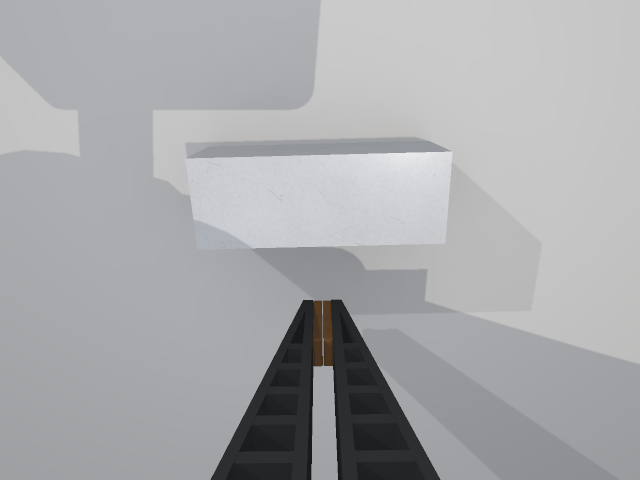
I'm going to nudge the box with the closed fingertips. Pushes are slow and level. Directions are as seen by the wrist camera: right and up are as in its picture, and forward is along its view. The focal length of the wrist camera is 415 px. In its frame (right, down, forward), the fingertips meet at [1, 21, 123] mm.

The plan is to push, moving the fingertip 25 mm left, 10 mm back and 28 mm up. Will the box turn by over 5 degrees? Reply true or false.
true

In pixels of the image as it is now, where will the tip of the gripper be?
[232, 215]

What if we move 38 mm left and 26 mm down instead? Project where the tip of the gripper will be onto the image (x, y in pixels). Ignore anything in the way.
[193, 400]
